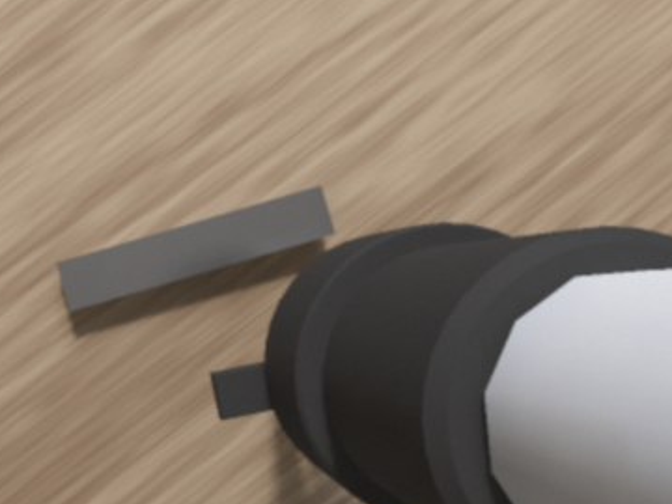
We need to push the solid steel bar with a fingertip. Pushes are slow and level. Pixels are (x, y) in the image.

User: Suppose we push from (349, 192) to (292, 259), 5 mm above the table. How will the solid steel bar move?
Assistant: It slides, and turns clockwise by about 15° (seen from above).
